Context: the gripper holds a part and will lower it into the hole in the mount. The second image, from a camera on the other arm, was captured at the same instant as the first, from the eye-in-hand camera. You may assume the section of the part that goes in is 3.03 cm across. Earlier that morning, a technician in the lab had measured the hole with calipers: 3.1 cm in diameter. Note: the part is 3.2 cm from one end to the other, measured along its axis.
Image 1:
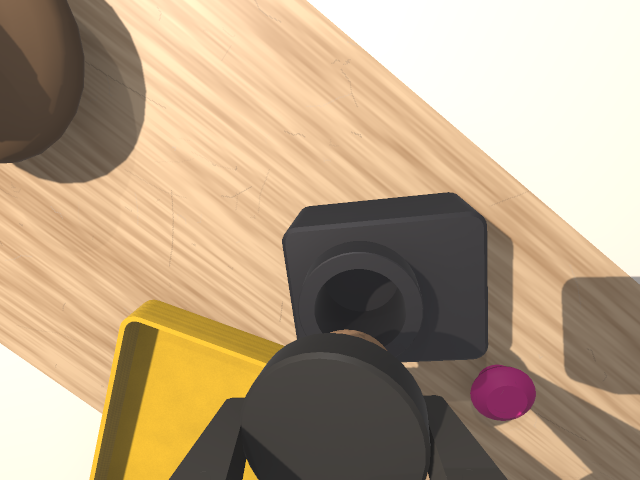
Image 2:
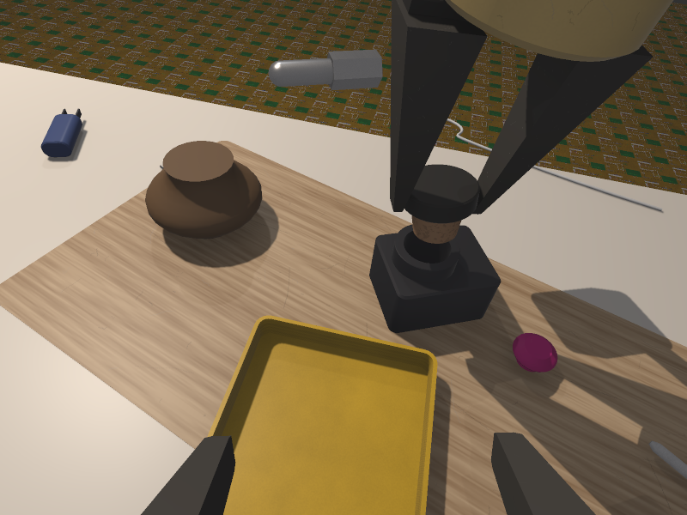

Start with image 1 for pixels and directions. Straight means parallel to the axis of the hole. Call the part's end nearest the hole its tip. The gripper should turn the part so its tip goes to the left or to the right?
So the tip goes to the left.
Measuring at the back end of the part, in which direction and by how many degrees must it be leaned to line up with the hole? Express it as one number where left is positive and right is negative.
-6.1°
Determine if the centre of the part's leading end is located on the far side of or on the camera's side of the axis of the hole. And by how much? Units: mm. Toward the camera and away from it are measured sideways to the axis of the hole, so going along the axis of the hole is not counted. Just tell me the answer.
far side, 8.2 mm
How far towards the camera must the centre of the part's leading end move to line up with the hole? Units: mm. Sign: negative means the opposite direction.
8.2
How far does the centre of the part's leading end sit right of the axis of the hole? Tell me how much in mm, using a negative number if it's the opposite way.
-2.0
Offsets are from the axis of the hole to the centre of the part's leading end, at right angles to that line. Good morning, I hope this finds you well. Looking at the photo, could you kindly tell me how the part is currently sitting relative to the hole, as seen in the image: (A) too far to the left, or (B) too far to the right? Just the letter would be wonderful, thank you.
A
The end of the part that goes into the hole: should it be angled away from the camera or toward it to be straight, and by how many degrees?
Toward the camera, 5.6°
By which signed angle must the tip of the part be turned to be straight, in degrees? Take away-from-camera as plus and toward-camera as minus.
-5.6°
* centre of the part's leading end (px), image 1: (350,371)
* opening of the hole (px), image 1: (359,311)
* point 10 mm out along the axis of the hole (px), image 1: (359,326)
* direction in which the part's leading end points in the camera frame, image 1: [0.22, -0.19, 0.96]
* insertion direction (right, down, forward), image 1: [0.12, -0.29, 0.95]
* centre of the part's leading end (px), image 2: (434,229)
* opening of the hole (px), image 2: (427,245)
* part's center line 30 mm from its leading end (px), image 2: (440,187)
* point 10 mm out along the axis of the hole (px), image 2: (430,234)
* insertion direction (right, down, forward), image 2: [-0.07, 0.67, 0.74]
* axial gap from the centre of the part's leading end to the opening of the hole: 22.4 mm
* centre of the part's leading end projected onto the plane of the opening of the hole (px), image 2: (427,254)
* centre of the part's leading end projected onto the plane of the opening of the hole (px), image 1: (352,332)
